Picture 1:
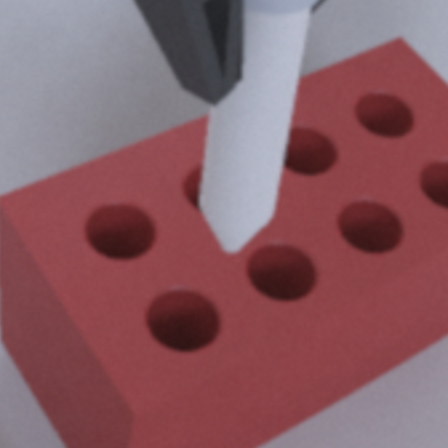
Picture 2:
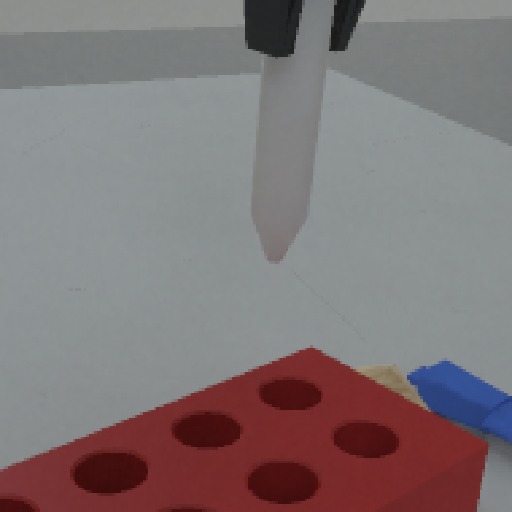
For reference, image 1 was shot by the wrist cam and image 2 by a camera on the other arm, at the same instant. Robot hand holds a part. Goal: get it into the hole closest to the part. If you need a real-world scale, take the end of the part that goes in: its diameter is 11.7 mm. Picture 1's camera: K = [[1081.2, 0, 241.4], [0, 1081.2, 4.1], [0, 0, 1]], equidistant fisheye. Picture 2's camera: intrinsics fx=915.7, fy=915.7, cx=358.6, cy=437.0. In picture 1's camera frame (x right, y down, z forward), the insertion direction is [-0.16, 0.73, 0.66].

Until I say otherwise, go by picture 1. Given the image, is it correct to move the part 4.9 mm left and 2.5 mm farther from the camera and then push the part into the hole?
No. Swing the part's back end 4.1 degrees right and 3.3 degrees closer to the camera, pivoting on its tip. Then make that move, and slide it straight in.

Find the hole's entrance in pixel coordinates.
[183, 318]

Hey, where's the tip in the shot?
[230, 245]

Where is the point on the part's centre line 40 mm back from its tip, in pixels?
[258, 62]

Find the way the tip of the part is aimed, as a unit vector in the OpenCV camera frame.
[-0.10, 0.78, 0.61]

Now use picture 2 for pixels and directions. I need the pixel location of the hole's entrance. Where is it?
[291, 392]

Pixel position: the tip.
[273, 260]

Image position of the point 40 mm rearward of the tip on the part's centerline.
[295, 57]

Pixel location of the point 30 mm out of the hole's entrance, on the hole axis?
[297, 265]

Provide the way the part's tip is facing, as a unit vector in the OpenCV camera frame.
[-0.15, 0.79, 0.59]

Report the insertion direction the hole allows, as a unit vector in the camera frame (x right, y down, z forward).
[-0.08, 0.83, 0.55]

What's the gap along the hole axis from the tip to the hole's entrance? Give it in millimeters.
29.7 mm

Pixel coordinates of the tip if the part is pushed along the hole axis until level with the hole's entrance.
[269, 385]

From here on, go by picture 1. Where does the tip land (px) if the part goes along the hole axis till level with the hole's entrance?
[206, 335]

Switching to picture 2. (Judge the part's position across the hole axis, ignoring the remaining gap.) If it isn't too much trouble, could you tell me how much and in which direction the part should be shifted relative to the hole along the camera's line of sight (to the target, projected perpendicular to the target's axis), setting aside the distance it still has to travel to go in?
2.7 mm toward the camera

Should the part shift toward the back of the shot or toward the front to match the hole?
Toward the front
